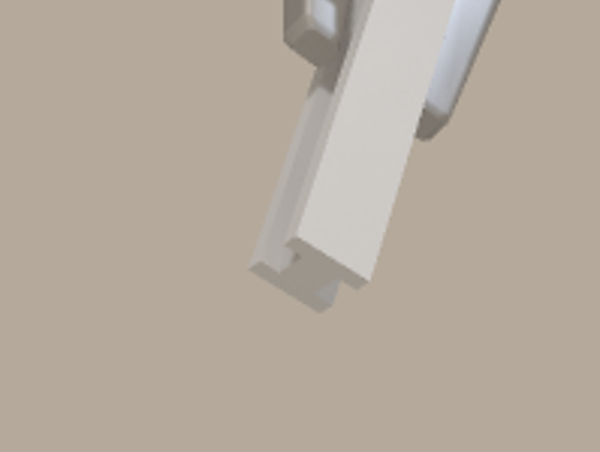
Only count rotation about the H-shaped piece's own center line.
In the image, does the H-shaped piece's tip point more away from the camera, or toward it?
Toward
